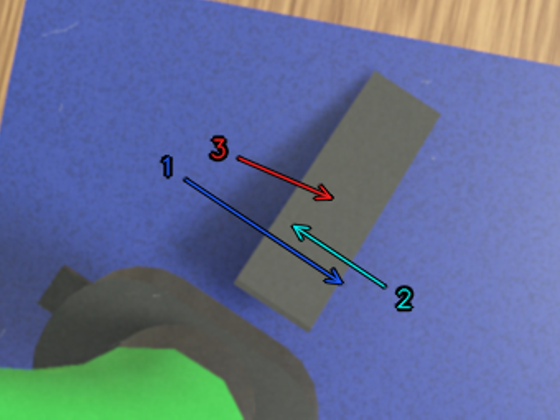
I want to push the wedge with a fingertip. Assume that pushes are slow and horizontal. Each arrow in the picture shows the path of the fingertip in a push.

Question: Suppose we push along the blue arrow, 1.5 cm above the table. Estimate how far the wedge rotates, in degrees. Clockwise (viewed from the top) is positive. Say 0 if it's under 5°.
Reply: -51
